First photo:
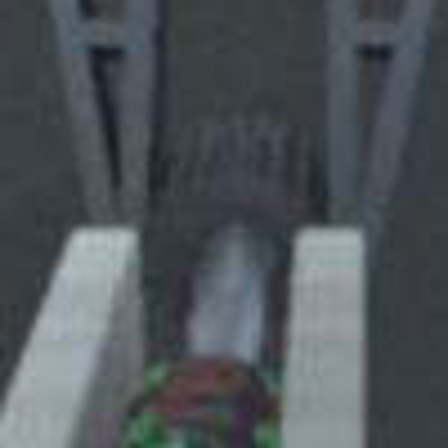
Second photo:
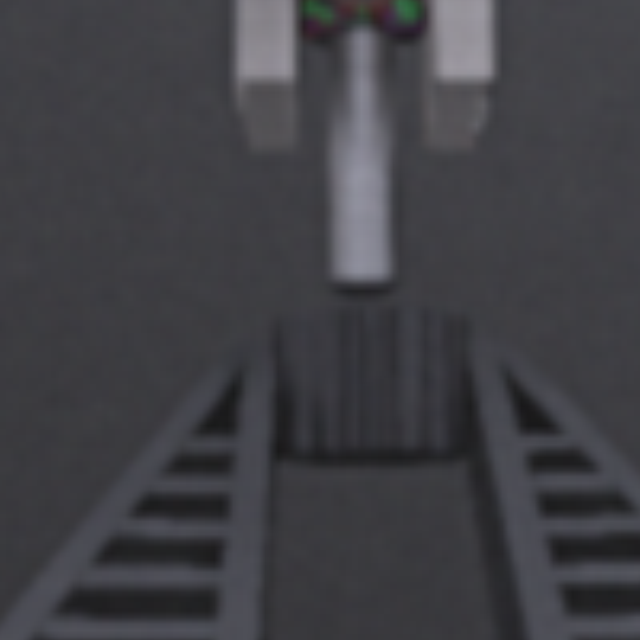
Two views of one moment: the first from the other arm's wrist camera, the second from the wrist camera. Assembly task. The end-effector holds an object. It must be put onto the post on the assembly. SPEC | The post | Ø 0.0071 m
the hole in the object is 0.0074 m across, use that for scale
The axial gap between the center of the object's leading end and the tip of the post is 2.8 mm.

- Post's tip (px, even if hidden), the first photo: (238, 251)
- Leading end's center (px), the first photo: (234, 255)
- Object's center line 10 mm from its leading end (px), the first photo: (242, 209)
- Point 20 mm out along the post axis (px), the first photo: (253, 162)
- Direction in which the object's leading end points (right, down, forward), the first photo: [0.00, 0.27, -0.96]
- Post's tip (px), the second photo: (364, 291)
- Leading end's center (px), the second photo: (371, 323)
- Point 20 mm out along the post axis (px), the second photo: (365, 492)
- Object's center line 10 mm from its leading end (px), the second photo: (372, 422)
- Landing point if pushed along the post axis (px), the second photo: (371, 295)
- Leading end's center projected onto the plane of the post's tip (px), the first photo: (232, 270)

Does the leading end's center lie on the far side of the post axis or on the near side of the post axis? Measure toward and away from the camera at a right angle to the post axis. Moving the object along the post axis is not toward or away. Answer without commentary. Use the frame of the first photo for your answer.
Far side

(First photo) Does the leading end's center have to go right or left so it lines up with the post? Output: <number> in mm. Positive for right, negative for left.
+0.4

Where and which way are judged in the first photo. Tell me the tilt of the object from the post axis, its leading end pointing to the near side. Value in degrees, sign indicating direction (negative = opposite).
0

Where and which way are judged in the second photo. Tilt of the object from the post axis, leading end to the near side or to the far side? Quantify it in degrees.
0 degrees
